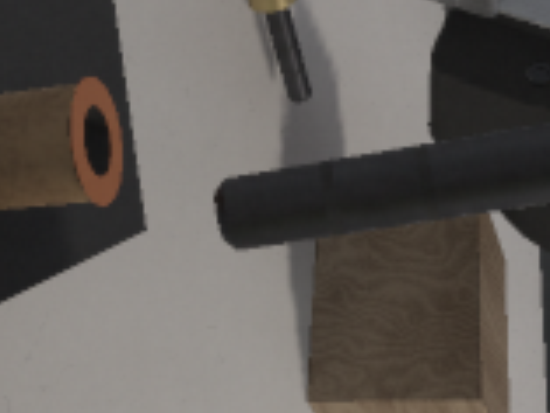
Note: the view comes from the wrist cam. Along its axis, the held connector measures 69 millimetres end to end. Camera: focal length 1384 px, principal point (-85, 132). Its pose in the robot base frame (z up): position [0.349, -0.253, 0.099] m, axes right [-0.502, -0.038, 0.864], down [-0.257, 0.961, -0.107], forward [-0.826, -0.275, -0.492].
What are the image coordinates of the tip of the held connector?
(220, 216)
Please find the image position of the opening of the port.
(97, 141)
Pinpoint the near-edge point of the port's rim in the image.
(83, 141)
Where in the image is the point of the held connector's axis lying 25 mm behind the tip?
(531, 165)
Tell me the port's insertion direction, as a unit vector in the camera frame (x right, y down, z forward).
[-0.86, 0.11, 0.49]
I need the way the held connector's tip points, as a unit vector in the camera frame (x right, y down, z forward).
[-0.92, 0.18, 0.34]
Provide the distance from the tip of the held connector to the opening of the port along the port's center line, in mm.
12.7 mm
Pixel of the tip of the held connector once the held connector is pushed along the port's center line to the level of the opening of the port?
(84, 227)
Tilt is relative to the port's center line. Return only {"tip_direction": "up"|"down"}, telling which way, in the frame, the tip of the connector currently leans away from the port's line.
{"tip_direction": "down"}
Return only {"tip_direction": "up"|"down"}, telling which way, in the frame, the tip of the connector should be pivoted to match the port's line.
{"tip_direction": "up"}
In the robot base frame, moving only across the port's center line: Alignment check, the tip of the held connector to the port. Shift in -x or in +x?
-x
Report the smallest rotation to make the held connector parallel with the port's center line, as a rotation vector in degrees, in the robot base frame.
[-7, 8, 0]
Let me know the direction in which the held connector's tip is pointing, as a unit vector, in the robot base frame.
[0.13, 0.12, -0.98]
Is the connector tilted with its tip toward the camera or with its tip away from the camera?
It's tilted 9.0° with its tip toward the camera.
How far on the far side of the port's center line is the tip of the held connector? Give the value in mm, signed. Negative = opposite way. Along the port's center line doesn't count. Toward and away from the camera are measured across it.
-5.2
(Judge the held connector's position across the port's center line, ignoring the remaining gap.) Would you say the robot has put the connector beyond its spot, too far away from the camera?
No
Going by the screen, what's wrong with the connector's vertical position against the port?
It's low
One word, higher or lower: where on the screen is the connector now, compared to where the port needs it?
lower
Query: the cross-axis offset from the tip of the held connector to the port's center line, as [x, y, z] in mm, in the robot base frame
[-3.0, -8.9, 0.0]
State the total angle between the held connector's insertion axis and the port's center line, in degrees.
10.1°
